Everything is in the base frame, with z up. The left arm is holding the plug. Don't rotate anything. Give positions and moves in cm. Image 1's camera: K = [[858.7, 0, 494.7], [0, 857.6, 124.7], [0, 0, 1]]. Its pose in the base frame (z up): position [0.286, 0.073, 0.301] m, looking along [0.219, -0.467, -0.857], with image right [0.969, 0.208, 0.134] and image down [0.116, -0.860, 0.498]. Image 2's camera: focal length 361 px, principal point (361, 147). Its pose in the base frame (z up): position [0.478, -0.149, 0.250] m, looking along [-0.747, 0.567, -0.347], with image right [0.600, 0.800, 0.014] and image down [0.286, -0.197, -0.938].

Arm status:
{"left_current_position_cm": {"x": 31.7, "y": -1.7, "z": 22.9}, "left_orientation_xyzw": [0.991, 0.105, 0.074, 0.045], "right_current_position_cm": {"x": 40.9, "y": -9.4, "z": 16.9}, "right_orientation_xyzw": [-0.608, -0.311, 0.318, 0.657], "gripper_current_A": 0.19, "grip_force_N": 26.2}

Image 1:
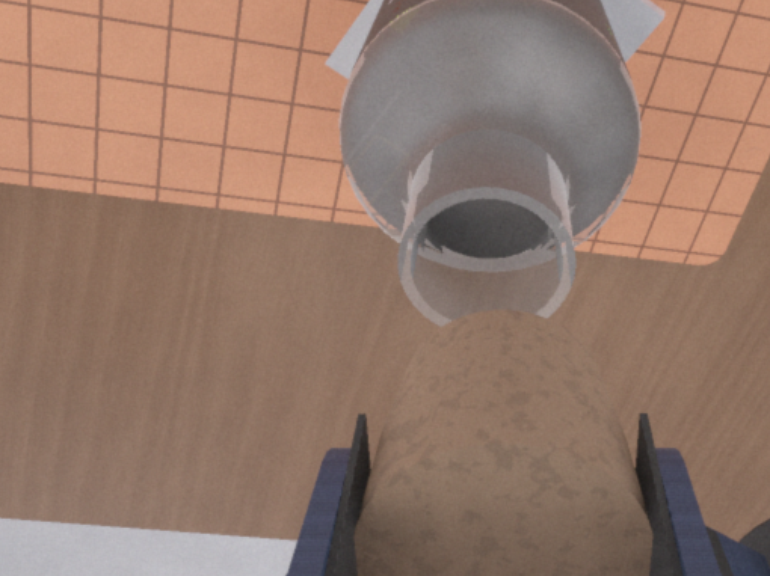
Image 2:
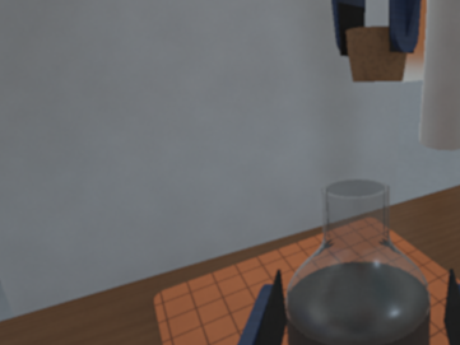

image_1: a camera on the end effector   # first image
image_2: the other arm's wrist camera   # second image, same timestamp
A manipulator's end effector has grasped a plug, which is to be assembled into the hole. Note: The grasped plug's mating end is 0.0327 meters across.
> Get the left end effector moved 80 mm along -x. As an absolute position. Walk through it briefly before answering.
Now at {"x": 31.7, "y": -1.7, "z": 22.9}
Move by {"x": -8.0, "y": 0.0, "z": 0.0}
x: 31.7 - 8.0 = 23.7
y: -1.7 + 0.0 = -1.7
z: 22.9 + 0.0 = 22.9
Answer: {"x": 23.7, "y": -1.7, "z": 22.9}
